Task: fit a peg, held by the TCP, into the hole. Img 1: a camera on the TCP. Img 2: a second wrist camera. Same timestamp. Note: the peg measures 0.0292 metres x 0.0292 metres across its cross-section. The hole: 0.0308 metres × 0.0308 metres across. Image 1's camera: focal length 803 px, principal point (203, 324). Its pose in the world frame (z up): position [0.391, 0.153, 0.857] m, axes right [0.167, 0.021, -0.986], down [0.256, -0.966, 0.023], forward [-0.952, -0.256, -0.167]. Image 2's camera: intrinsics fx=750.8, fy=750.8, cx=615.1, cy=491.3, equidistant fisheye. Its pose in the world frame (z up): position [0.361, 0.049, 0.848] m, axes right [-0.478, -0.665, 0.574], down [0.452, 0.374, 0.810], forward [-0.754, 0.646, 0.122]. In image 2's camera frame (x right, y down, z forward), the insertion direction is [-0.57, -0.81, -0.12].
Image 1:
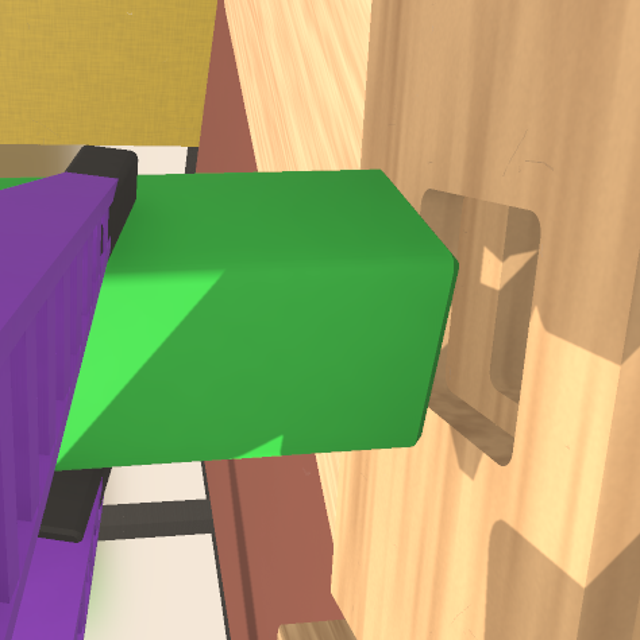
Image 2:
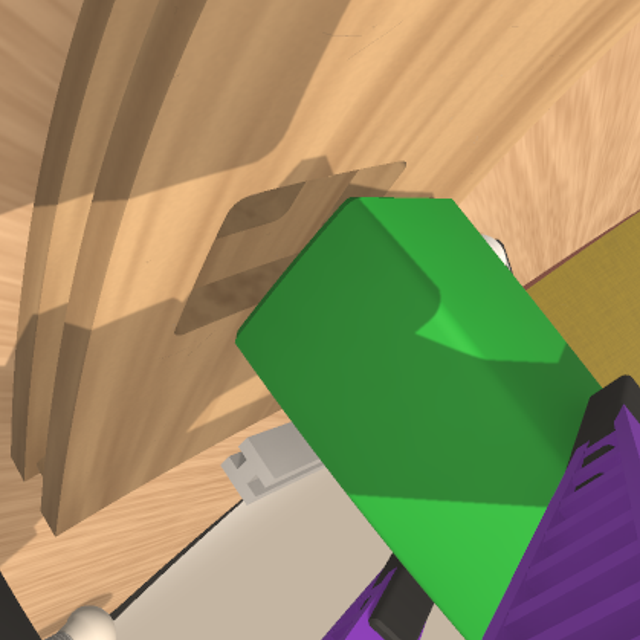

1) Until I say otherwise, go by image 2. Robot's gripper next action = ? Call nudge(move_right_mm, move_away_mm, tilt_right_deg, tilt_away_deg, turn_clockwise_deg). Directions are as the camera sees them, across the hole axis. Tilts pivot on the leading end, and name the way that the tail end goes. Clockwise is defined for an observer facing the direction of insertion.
nudge(-5.6, -5.0, -3, 0, -17)
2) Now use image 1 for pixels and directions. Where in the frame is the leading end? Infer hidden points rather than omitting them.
(403, 303)
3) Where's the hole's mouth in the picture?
(461, 315)
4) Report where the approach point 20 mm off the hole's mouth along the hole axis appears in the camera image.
(315, 319)
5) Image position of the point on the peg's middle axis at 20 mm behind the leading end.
(262, 309)
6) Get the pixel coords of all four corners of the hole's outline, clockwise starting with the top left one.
(422, 187), (543, 213), (509, 473), (404, 387)
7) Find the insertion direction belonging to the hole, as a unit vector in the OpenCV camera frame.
[0.99, -0.02, 0.17]
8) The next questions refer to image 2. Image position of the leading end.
(342, 260)
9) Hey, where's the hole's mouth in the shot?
(286, 246)
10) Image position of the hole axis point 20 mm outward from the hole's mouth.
(360, 357)
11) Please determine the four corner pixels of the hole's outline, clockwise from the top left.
(234, 199), (413, 158), (323, 279), (170, 340)
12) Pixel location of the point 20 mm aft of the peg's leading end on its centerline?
(421, 364)
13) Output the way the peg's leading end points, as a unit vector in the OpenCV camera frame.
[-0.61, -0.78, -0.13]
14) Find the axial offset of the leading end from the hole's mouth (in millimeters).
5
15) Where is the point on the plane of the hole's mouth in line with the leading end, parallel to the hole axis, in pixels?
(325, 235)
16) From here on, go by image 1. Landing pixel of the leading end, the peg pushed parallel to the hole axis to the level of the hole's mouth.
(436, 302)
